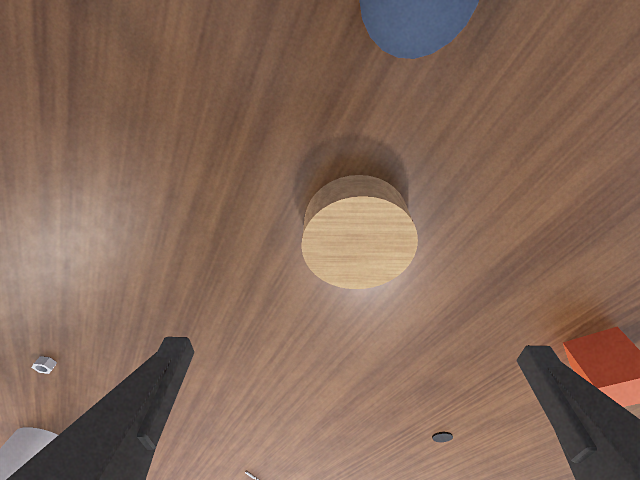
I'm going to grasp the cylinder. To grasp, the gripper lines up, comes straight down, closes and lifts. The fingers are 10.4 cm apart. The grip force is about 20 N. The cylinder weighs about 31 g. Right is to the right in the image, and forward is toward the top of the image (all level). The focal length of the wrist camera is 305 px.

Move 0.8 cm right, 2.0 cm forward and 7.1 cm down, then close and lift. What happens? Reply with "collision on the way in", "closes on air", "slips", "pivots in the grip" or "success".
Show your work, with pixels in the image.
Open fingertips: (254, 189) and (477, 192)
Their height above the table: 0.9 cm
Way in: clear.
The fingers overlap it by 1.3 cm from their tips.
They meet a corner or a slope.
That's too steep for friction to hold.
Answer: slips

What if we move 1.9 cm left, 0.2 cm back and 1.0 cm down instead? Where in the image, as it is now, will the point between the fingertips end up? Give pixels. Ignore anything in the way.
(299, 325)

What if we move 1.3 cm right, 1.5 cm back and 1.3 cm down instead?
(385, 344)

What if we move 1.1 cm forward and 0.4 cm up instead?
(358, 336)

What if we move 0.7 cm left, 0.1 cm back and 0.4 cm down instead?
(332, 339)

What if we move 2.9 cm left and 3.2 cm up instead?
(240, 463)

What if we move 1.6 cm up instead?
(358, 400)
